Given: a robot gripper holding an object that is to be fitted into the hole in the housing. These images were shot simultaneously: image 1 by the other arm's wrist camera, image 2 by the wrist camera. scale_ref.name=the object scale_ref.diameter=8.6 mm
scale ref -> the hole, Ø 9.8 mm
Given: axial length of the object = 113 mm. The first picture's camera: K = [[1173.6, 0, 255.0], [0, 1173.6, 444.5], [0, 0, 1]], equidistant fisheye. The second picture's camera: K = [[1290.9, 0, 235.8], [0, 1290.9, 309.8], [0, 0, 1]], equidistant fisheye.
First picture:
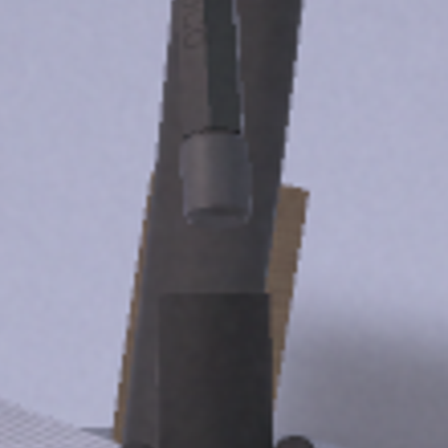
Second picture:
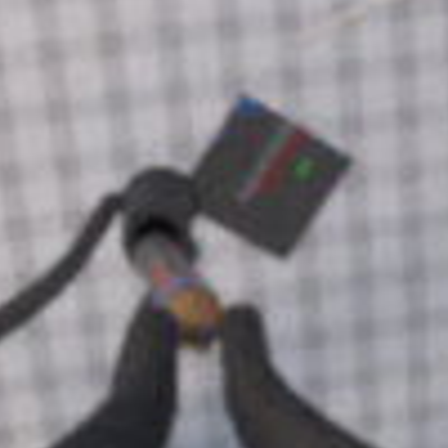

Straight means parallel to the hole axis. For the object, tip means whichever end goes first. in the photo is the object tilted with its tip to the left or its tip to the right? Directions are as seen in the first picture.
right
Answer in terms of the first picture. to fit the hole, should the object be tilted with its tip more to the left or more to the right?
left
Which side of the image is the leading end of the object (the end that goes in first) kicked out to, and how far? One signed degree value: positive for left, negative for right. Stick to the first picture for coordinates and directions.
-2°
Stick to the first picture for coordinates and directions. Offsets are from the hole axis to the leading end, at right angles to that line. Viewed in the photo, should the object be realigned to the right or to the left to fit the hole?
Left
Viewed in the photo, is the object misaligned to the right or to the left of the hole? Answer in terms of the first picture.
Right
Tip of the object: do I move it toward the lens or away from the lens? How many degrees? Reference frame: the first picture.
Away from the lens, 11°
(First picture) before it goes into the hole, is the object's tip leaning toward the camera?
yes
